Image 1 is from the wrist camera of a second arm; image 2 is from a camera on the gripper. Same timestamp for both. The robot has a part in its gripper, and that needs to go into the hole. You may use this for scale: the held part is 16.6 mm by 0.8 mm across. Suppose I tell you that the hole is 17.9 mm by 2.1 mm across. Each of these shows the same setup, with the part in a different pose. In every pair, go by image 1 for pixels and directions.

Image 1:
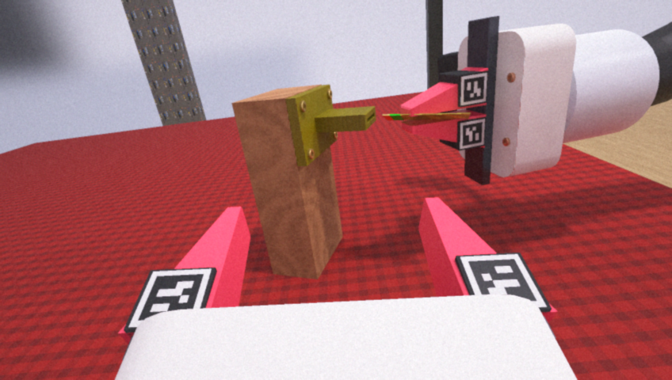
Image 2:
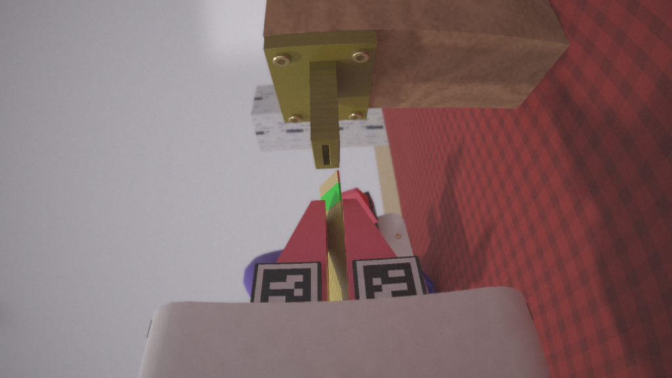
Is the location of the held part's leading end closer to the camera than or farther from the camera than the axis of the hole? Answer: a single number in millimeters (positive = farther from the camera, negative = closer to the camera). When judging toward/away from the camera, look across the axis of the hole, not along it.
0

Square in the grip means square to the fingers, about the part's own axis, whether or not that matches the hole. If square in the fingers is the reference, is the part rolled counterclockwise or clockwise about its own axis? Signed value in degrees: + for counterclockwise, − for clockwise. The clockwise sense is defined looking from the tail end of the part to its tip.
-22

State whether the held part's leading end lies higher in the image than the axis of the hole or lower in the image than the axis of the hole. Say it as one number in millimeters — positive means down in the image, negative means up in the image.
0

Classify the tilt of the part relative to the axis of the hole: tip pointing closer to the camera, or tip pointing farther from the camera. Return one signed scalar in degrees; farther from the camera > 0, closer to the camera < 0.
-1

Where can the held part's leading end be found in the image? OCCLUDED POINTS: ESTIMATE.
[385, 117]

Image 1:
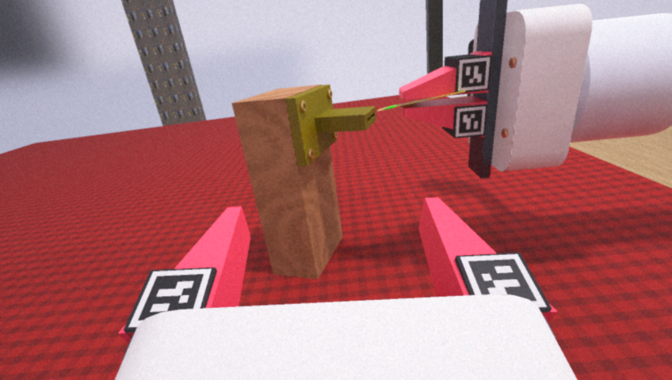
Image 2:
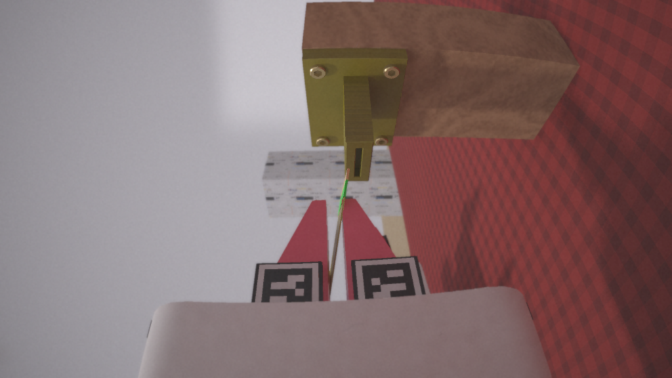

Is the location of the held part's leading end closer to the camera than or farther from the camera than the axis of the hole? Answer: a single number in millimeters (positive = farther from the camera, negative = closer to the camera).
-1

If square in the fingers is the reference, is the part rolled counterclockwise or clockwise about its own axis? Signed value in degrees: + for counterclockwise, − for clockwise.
-6

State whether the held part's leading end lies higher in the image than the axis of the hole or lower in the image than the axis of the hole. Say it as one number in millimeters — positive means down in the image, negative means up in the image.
-4

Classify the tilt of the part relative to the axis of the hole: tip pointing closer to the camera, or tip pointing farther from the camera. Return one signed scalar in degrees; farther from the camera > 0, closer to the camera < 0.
5

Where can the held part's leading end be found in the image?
[381, 109]

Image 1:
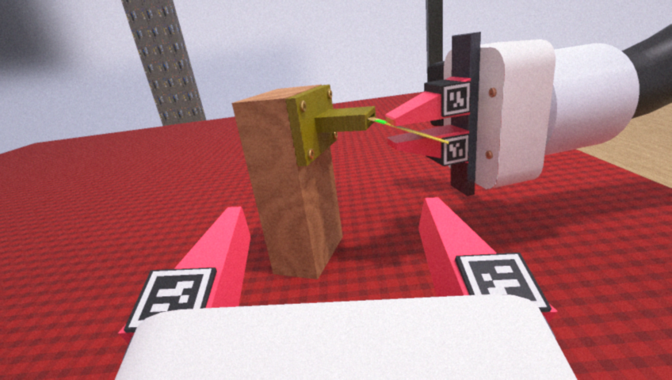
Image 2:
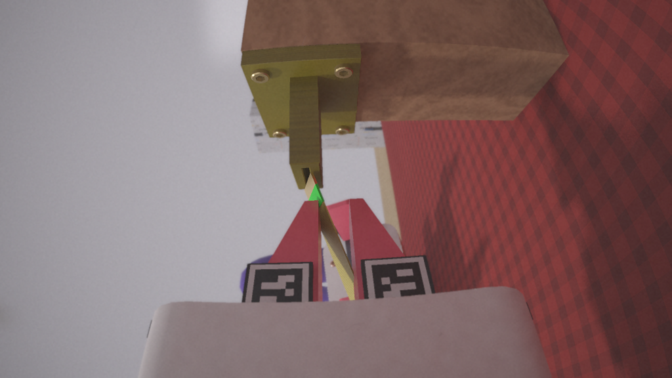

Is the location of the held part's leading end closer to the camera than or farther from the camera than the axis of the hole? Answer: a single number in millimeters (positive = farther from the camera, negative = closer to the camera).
-2

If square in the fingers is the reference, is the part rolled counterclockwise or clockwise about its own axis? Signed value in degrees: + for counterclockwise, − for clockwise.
-13

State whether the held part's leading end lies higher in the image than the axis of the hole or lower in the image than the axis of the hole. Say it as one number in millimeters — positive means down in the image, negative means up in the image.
0

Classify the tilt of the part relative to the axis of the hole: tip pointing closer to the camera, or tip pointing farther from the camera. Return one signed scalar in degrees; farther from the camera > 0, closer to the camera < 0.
-2

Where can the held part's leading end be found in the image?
[371, 118]

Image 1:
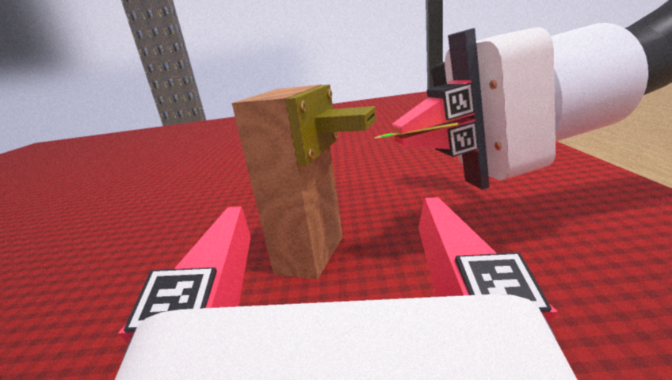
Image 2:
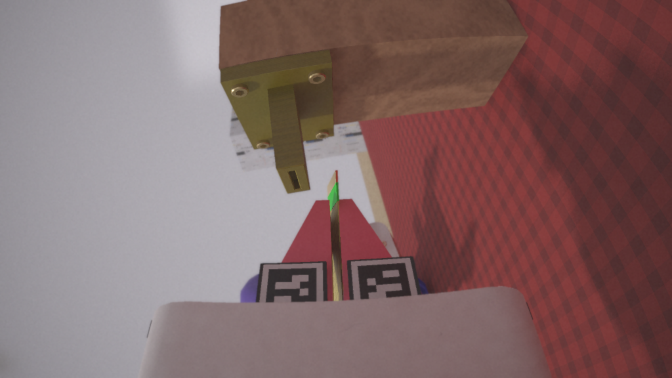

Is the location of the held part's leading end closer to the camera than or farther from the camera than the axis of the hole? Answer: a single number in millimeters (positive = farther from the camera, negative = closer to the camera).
6

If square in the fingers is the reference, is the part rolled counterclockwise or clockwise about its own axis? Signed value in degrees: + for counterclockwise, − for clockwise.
-11

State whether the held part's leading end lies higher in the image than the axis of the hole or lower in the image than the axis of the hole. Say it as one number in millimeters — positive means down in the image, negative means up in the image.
11

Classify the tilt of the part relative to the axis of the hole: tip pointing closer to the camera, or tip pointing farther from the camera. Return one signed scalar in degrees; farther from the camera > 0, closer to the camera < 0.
3

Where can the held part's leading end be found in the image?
[378, 136]

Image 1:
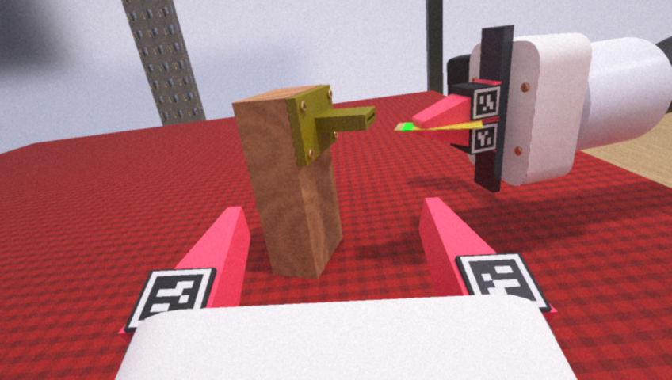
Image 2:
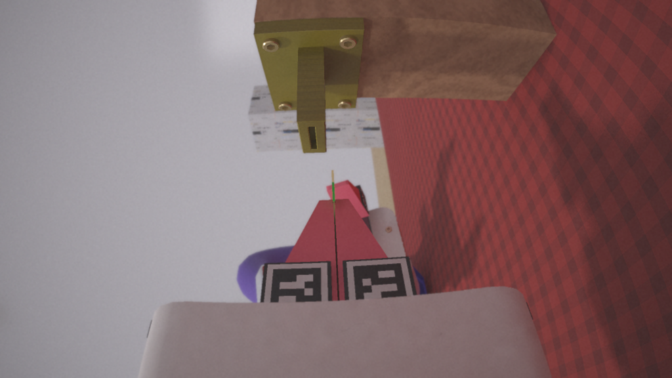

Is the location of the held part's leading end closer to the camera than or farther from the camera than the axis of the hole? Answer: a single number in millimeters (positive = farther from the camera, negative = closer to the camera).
1

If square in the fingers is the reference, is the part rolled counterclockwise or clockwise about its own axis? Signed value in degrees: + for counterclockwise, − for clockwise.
0

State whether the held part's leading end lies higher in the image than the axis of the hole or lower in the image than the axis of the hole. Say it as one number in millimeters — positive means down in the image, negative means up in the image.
6

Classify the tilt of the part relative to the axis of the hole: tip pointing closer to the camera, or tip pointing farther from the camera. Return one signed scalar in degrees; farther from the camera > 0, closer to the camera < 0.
0

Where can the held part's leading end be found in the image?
[396, 127]
